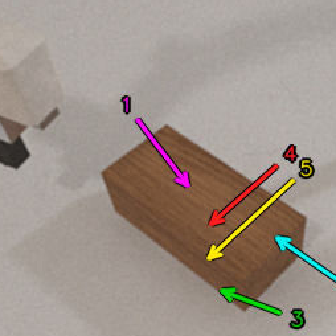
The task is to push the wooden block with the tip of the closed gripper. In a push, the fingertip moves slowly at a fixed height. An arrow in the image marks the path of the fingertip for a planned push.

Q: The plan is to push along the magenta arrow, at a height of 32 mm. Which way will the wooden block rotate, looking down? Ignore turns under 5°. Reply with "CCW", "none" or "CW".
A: none
